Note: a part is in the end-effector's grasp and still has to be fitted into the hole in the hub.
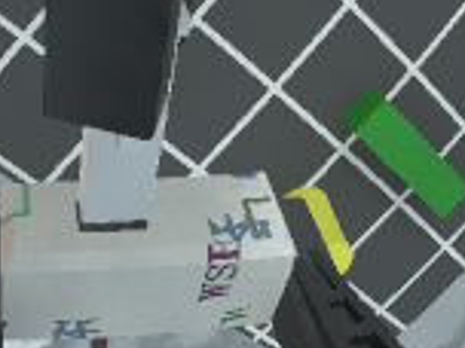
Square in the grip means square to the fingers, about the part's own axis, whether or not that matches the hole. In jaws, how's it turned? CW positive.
-24°
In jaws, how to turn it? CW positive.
+24°
